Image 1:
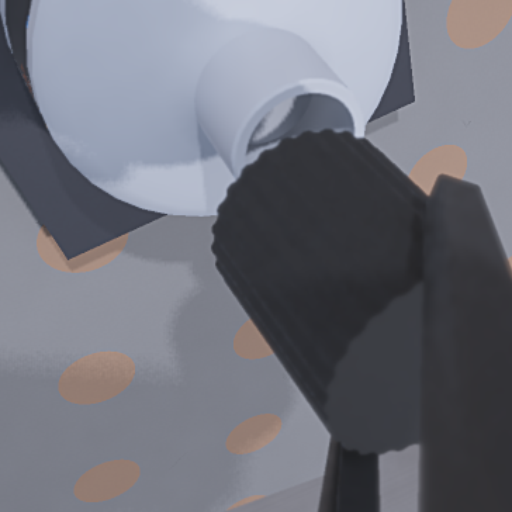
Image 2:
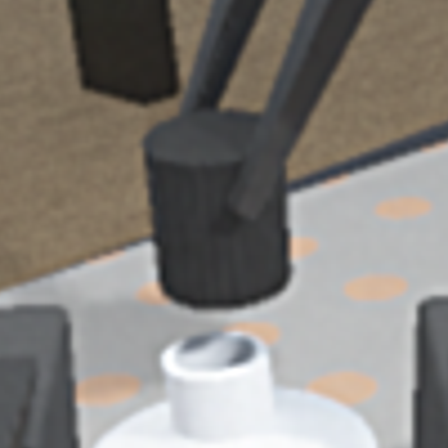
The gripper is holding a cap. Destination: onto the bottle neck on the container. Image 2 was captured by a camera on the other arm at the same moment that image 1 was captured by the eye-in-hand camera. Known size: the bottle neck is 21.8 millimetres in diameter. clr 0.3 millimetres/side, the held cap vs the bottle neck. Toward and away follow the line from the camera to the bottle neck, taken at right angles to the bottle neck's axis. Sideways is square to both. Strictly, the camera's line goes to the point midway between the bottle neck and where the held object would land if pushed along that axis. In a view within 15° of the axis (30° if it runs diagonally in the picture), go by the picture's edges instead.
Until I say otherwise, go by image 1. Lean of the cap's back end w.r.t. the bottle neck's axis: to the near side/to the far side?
Near side
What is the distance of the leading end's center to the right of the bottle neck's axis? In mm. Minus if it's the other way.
-6
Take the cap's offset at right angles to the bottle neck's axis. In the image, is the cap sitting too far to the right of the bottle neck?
No
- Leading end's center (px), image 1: (307, 221)
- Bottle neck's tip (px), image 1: (301, 146)
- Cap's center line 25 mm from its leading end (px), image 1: (401, 331)
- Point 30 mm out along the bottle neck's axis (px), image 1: (401, 275)
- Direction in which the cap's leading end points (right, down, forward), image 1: [-0.53, -0.61, 0.59]
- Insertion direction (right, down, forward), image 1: [-0.50, -0.68, 0.54]
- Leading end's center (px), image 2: (225, 278)
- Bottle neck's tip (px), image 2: (214, 353)
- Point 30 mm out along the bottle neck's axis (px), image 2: (196, 217)
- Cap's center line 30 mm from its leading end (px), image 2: (213, 143)
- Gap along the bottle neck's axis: 14 mm
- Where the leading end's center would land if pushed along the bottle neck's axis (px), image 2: (233, 341)
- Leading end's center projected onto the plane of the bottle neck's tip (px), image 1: (264, 162)
